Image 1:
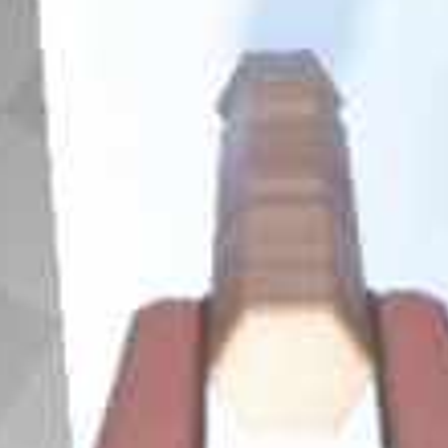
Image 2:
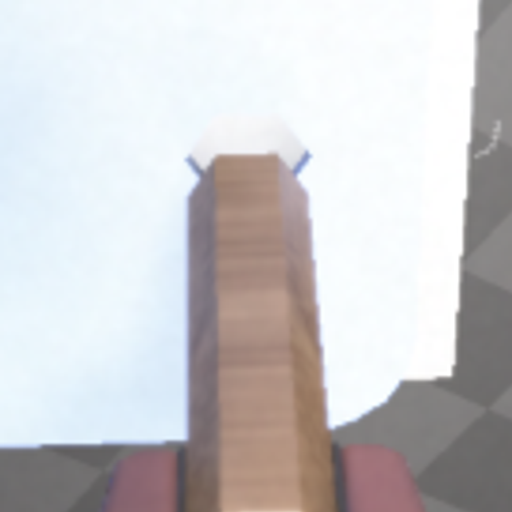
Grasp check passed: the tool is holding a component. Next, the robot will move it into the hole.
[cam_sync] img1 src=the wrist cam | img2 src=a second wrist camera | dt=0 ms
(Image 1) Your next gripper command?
It's lined up and straight, so guide it straight in.
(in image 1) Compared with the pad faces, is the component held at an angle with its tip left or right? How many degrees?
0°
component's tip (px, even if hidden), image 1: (282, 128)
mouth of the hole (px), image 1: (279, 105)
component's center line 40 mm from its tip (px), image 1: (288, 317)
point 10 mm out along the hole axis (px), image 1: (280, 142)
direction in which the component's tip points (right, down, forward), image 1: [0.03, -0.26, 0.96]
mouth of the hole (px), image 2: (248, 158)
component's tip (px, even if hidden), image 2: (247, 192)
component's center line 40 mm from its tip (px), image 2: (259, 478)
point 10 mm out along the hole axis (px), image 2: (250, 216)
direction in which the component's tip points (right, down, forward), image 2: [0.01, -0.59, 0.80]
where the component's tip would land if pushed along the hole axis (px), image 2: (246, 157)
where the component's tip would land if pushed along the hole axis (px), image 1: (281, 106)
